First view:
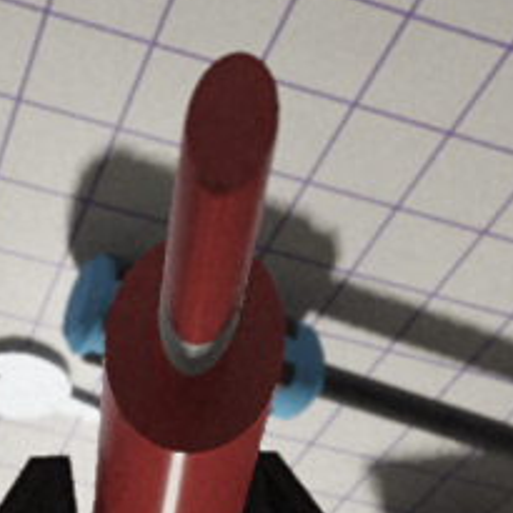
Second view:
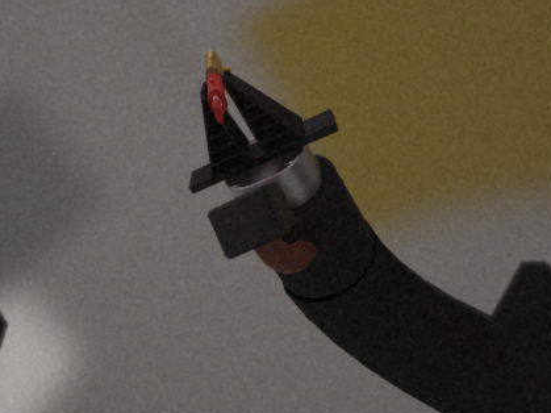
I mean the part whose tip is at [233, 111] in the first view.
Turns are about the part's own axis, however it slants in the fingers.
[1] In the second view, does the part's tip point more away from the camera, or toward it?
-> Toward
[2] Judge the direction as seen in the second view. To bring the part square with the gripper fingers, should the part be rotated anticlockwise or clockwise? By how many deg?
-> 13 degrees anticlockwise
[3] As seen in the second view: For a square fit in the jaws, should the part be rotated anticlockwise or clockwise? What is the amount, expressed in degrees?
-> 13 degrees anticlockwise
